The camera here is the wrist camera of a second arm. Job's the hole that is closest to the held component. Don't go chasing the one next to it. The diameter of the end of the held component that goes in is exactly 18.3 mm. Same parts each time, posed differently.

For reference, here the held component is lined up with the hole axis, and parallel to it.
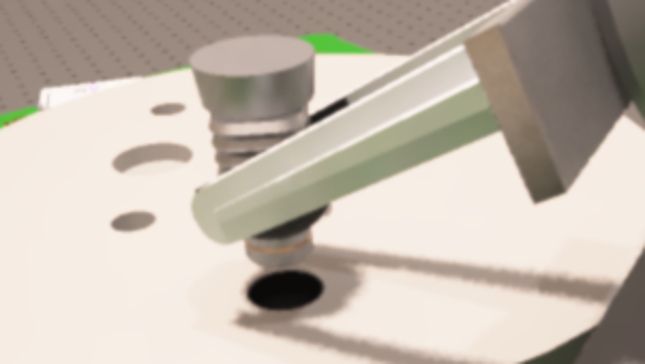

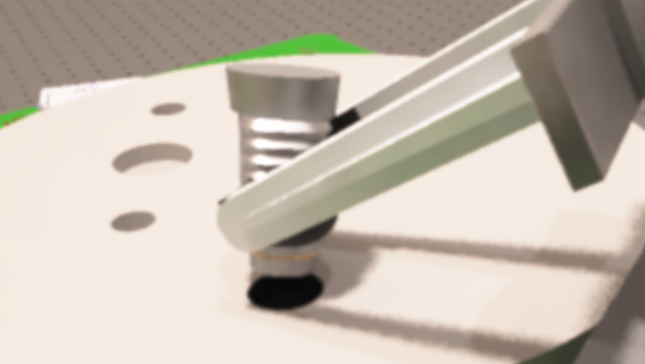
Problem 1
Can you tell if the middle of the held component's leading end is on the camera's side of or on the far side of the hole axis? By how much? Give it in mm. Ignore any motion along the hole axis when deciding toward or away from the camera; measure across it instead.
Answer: 3.6 mm to the far side

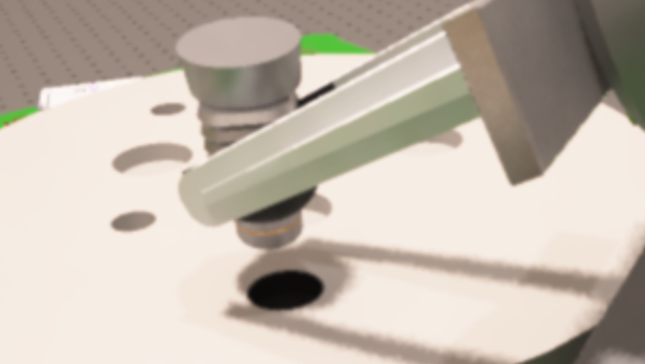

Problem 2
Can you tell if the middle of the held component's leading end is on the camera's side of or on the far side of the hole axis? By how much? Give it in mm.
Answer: 7.1 mm to the far side

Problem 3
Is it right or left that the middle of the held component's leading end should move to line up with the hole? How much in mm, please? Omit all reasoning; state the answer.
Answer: 1.7 mm right

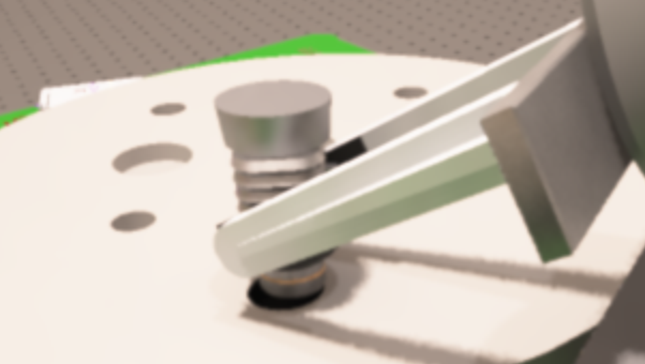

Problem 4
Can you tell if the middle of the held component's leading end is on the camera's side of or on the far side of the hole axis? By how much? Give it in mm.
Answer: 2.4 mm to the far side

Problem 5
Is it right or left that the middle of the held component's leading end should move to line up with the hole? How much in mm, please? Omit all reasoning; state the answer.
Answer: 2.6 mm left

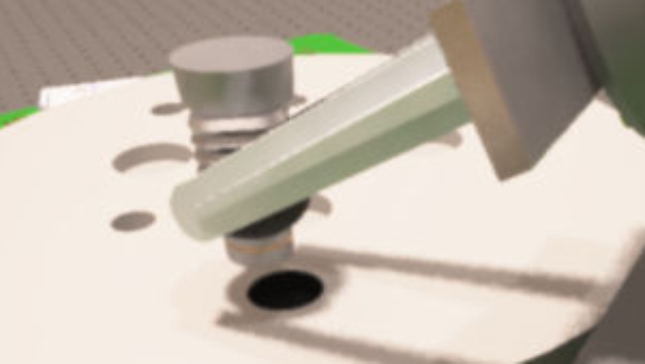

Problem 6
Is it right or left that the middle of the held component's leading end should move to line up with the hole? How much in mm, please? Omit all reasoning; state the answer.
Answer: 5.1 mm right

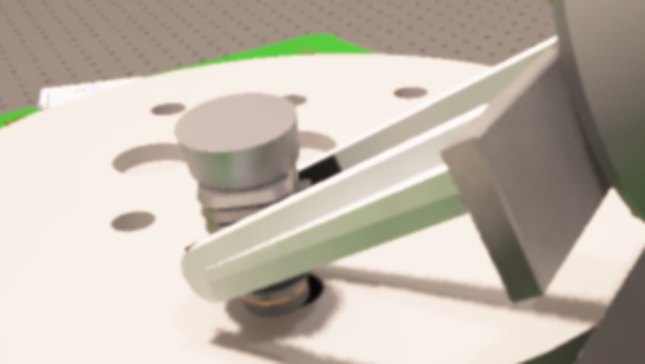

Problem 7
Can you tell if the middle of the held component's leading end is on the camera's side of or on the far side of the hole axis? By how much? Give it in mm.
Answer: 5.2 mm to the camera's side

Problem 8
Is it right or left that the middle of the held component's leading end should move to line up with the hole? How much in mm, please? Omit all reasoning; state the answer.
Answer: 2.9 mm right

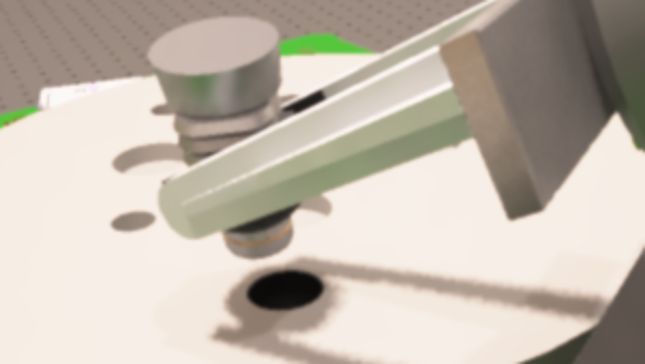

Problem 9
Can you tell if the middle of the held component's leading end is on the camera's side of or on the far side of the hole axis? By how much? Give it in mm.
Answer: 2.7 mm to the camera's side

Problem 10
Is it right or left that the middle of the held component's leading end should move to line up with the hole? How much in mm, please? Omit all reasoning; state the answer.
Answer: 4.7 mm right

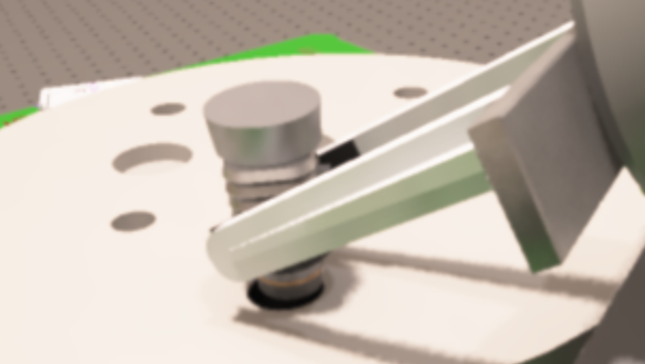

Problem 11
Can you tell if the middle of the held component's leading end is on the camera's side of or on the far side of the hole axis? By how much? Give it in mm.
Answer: 3.0 mm to the far side

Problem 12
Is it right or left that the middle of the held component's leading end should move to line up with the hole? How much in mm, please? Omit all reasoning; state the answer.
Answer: 2.1 mm left
